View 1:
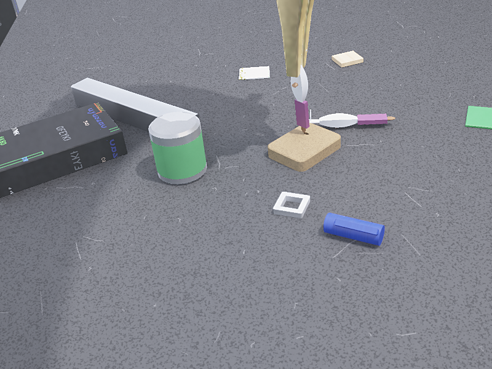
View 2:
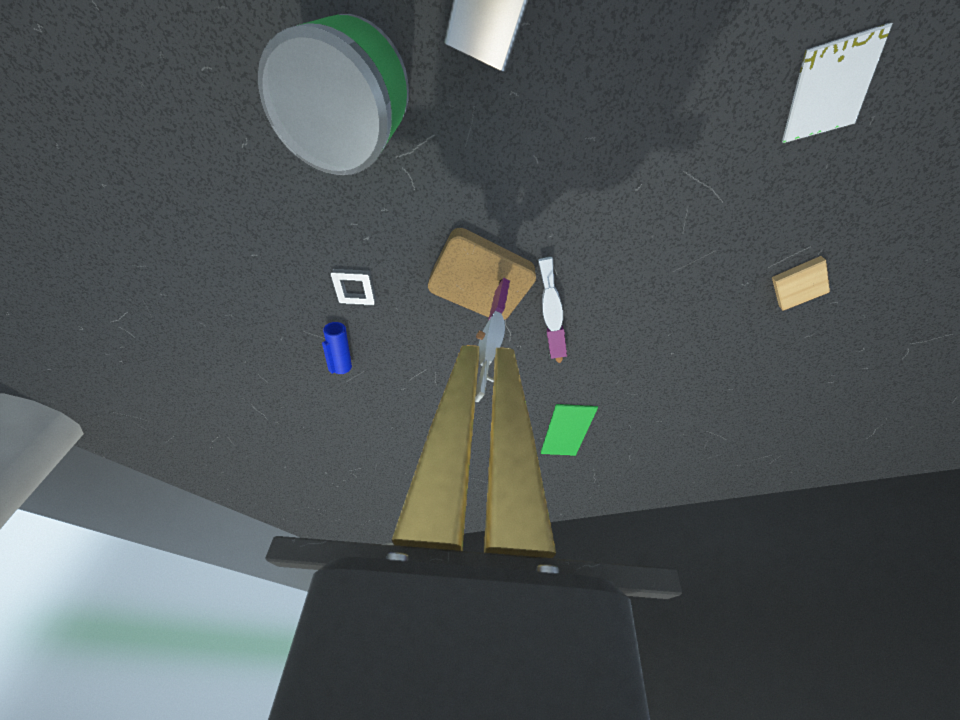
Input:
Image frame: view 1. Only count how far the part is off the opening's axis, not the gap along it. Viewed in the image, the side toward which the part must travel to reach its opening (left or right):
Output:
Right
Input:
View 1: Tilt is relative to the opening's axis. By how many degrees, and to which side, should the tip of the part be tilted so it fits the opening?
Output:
2.4° to the left
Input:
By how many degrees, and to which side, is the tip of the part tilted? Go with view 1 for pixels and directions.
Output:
2.4° to the right
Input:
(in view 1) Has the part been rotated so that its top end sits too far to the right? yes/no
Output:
no
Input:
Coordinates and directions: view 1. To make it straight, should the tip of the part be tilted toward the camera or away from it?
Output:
The tip should be tilted 7.1° toward the camera.
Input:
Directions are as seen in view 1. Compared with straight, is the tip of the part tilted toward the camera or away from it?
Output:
The tip is tilted 7.1° away from the camera.
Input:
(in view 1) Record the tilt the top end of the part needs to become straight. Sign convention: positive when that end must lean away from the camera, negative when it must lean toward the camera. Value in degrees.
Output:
7.1°
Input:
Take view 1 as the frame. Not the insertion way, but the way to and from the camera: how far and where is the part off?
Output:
1.7 mm too far from the camera
